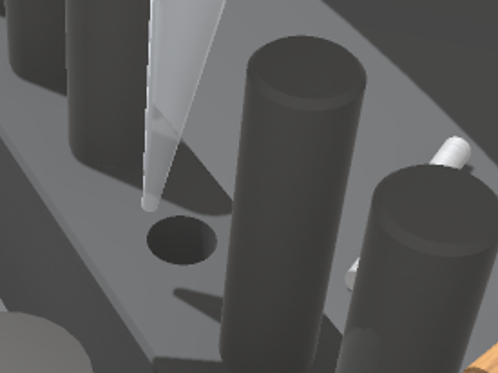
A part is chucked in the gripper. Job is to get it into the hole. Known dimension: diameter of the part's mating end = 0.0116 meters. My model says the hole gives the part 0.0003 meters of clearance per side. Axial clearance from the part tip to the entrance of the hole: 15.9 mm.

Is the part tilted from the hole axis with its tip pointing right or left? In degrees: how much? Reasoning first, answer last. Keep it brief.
Tip at (149, 206)
30 mm back along its center line: (177, 53)
If it were straight, that would be at (155, 50)
The difference has a component of 22.3 px right
At about 7.11 px/mm, that's 22.3 / 7.11 = 3.1 mm
Its top leans asin(3.1 / 30) = 6° that way, so its tip points left
Final answer: Left, 6°
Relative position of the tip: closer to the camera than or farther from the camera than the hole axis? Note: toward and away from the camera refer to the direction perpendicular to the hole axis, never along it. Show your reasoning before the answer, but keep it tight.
Tip at (149, 206), hole at (181, 239)
Gap along the axis ≈ 15.9 mm
Pushed straight in, it lands at (146, 277)
Its miss has a component of 38.8 px closer to the camera
Scale that way ≈ 4.18 px/mm
Offset = 38.8 / 4.18 = 9.3 mm
Final answer: Closer
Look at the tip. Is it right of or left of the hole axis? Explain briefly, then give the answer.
Tip at (149, 206), hole at (181, 239)
Gap along the axis ≈ 15.9 mm
Pushed straight in, it lands at (146, 277)
Its miss has a component of 33.0 px left
Scale that way ≈ 5.9 px/mm
Offset = 33.0 / 5.9 = 5.6 mm
Final answer: Left
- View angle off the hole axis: 46°
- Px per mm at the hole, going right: 5.8
